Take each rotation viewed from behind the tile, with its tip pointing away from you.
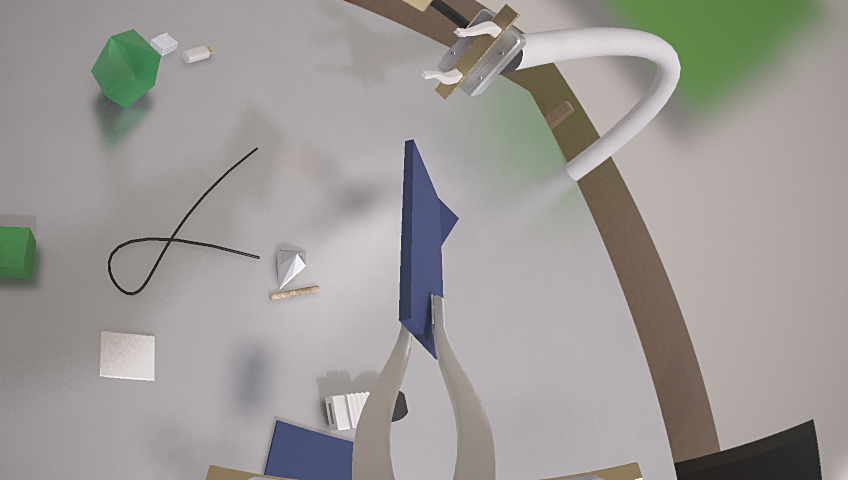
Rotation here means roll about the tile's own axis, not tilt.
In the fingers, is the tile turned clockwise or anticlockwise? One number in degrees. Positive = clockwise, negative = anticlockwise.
-16.9
